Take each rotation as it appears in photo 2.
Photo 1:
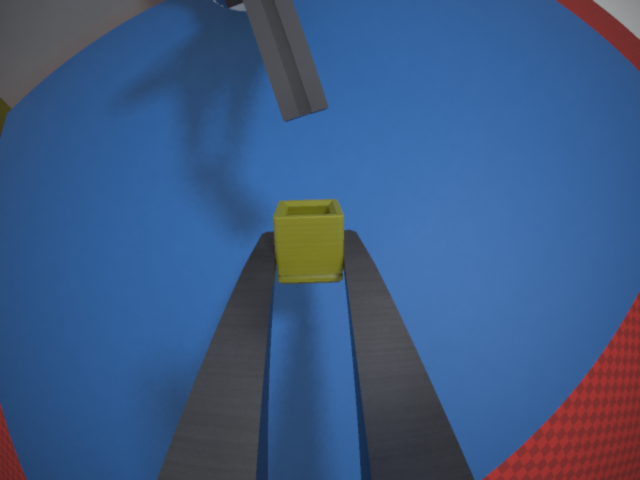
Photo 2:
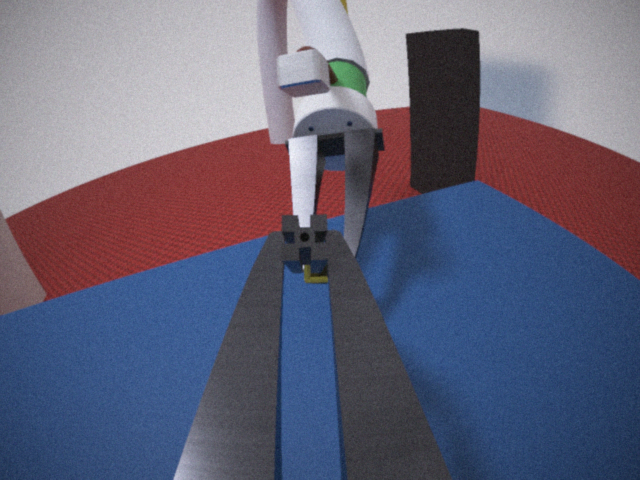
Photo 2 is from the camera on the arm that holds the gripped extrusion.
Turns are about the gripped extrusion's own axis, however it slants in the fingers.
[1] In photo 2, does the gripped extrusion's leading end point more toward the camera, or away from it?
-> away
